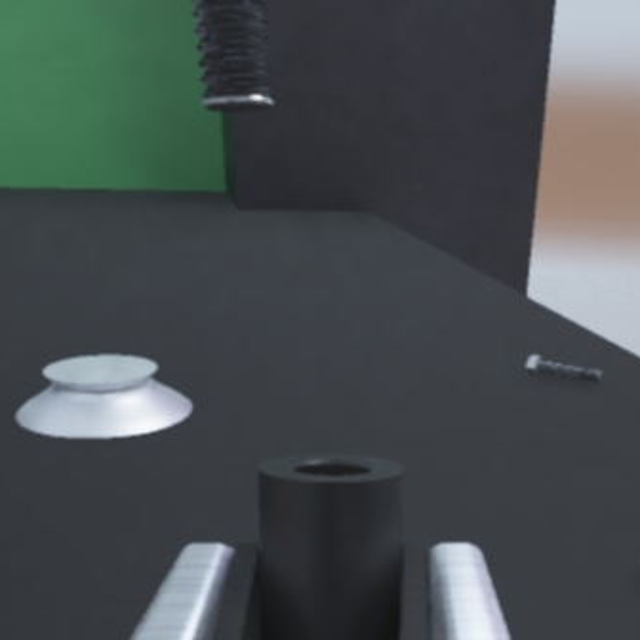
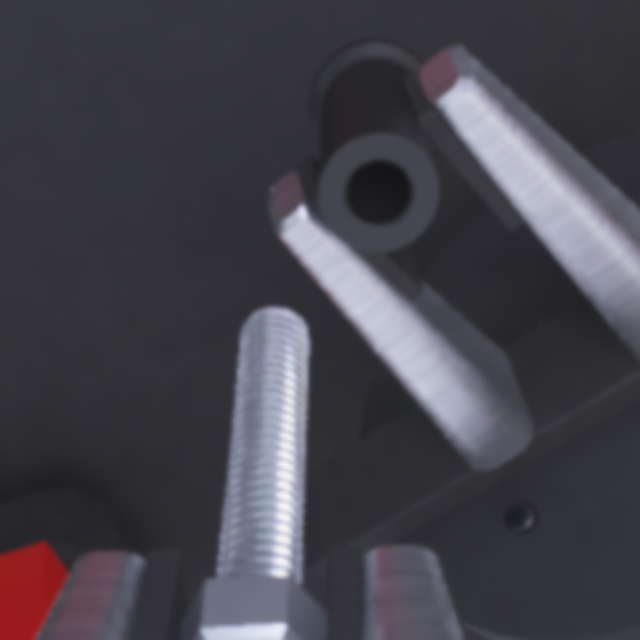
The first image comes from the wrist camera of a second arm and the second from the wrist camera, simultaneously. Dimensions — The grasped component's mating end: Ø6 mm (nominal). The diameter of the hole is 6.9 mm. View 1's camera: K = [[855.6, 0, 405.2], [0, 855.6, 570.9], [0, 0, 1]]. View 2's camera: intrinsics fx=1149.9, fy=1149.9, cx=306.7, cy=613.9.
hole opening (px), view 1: [331, 467]
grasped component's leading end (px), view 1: [238, 108]
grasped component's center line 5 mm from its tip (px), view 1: [231, 38]
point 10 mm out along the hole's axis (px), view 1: [332, 349]
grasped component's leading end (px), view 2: [275, 334]
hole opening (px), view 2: [378, 195]
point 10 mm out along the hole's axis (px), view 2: [381, 234]
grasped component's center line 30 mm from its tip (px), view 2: [259, 578]
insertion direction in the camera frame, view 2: [0.02, -0.67, 0.75]
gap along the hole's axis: 29 mm
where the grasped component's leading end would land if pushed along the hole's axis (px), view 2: [286, 204]
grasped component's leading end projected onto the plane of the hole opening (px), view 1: [247, 453]
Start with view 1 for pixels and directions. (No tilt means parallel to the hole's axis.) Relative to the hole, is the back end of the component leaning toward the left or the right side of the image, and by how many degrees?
Toward the left side, 4 degrees
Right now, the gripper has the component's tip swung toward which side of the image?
Right
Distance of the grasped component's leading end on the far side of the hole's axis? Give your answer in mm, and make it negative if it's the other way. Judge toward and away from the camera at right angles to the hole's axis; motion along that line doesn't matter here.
6
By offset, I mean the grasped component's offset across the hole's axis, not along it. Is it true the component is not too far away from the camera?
No
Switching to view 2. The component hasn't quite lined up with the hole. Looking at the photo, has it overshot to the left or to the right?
It has overshot to the left.
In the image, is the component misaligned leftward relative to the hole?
Yes
